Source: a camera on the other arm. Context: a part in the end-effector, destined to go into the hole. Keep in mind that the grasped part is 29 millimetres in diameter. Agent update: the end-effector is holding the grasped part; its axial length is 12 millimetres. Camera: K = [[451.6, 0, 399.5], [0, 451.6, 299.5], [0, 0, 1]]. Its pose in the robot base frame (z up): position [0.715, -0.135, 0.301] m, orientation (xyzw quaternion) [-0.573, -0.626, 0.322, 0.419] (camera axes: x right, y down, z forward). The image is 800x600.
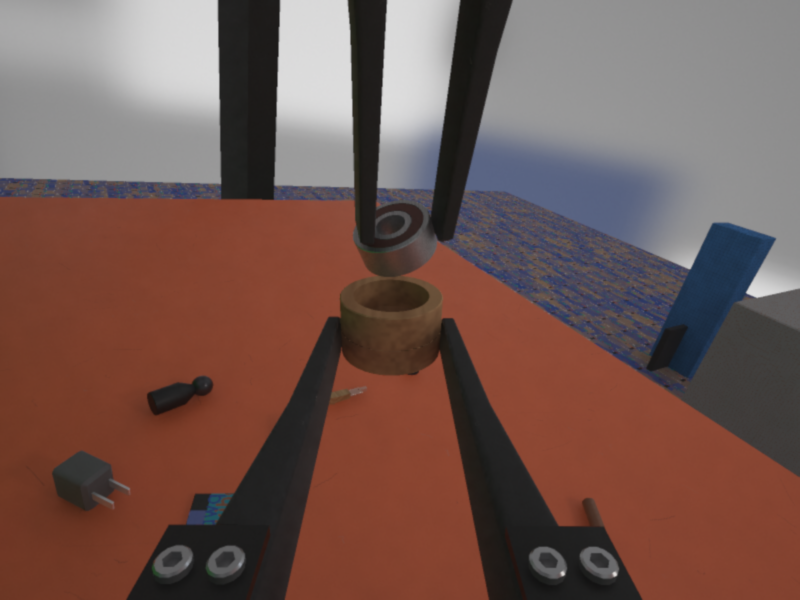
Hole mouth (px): (391, 294)
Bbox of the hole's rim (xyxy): [353, 279, 429, 311]
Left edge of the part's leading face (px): (363, 257)
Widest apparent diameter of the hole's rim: 76 px
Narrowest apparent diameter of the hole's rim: 32 px
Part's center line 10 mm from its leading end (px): (392, 229)
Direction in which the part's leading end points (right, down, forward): [0.28, 0.65, 0.70]
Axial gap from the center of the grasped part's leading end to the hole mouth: 17 mm
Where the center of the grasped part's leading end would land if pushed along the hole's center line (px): (398, 290)
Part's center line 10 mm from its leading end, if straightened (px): (400, 223)

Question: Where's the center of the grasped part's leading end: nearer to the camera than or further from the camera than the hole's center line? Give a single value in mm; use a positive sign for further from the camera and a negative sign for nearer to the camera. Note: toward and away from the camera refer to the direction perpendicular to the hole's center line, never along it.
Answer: 4

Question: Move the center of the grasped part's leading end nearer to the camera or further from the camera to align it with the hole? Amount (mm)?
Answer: Nearer, 4 mm

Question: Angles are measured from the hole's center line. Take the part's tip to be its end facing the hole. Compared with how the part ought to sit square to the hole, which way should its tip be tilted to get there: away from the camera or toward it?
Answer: Toward it

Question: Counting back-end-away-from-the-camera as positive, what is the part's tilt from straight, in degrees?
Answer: -22 degrees

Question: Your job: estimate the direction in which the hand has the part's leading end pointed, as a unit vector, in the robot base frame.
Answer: [-0.33, 0.42, -0.85]

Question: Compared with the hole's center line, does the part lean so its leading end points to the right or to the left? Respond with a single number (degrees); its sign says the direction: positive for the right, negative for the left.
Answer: 17

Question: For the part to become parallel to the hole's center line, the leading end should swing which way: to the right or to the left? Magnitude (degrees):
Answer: Left, 17°

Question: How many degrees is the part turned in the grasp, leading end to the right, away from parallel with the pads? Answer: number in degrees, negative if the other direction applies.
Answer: 21

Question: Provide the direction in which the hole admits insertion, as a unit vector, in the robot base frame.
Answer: [0.02, 0.14, -0.99]

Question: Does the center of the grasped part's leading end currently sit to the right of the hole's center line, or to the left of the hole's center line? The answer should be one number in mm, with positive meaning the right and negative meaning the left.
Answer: 3

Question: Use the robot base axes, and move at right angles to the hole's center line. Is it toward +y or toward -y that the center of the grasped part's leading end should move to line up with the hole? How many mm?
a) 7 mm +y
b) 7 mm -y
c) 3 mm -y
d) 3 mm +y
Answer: c

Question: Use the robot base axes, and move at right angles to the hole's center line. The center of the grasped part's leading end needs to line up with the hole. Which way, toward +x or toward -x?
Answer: +x
